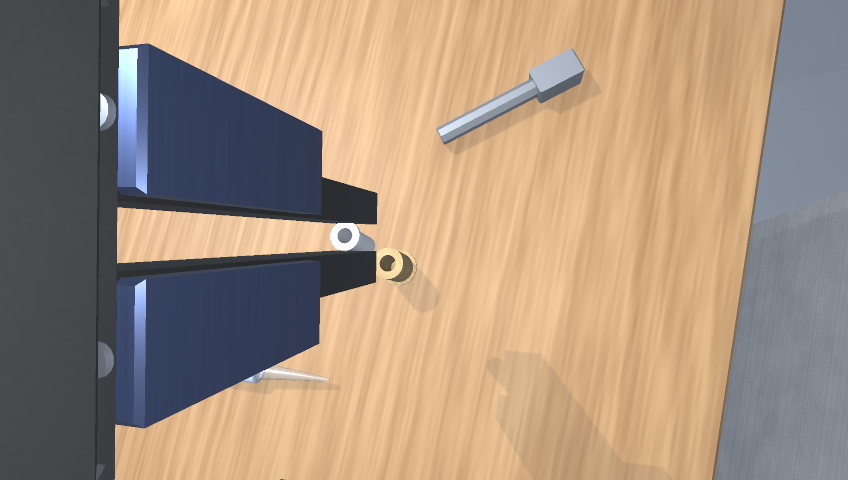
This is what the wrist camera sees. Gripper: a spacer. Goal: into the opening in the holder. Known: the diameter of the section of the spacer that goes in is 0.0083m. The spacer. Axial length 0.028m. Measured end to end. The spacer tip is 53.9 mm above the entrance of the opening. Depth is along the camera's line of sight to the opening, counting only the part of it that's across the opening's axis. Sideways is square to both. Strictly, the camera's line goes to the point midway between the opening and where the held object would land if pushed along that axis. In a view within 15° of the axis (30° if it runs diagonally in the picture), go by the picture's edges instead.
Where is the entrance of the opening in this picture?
(387, 263)
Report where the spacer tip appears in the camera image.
(365, 246)
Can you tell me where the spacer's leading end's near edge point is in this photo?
(374, 249)
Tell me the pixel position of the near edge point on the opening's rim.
(395, 266)
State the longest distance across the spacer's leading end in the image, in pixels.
19 px
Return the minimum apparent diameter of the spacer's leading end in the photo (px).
18 px
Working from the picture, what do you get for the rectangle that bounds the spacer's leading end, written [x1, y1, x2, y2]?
[356, 236, 375, 255]
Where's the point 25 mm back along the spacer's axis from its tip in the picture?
(347, 236)
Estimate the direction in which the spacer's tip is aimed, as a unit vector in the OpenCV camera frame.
[0.17, 0.15, 0.97]
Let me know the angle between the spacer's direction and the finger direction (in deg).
10°
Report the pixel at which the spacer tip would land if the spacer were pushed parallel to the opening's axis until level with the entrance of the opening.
(396, 259)
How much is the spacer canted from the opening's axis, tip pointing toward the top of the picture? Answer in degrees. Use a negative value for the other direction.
-1
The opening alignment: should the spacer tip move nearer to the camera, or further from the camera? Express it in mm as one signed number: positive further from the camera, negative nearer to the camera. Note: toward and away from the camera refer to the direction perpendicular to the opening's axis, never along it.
+3.9
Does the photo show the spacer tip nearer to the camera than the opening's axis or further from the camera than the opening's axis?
Nearer
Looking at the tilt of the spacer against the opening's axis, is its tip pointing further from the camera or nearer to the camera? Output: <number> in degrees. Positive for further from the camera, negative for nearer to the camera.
+1
